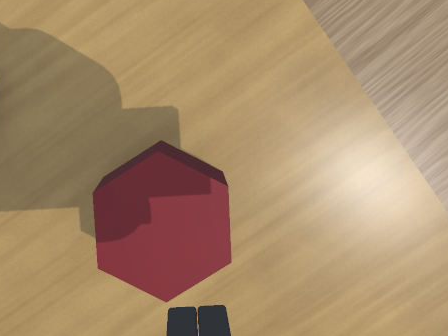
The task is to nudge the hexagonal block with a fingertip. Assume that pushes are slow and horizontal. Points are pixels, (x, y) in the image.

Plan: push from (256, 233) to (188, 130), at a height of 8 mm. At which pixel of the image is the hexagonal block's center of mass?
(163, 217)

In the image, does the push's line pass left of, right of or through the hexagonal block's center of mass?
Right of it

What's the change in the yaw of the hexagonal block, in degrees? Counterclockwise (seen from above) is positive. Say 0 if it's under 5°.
26
